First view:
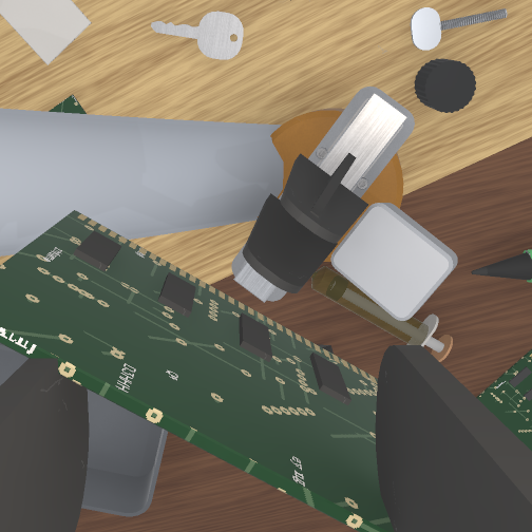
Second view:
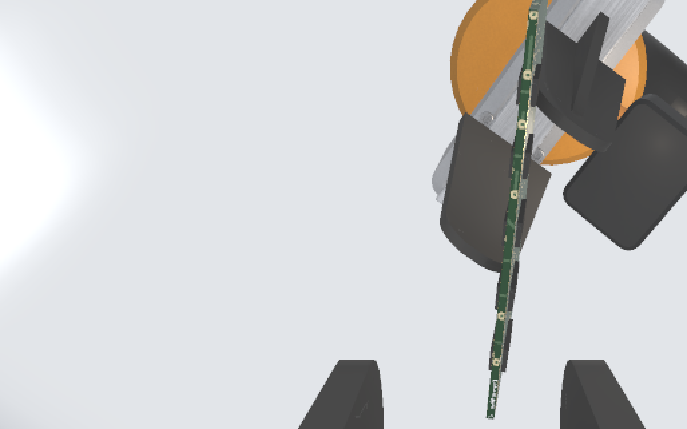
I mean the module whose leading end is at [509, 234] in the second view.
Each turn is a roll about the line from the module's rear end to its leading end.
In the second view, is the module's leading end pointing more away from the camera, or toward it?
toward

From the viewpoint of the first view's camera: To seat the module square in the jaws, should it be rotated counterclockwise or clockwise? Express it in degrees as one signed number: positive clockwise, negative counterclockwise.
-30.1
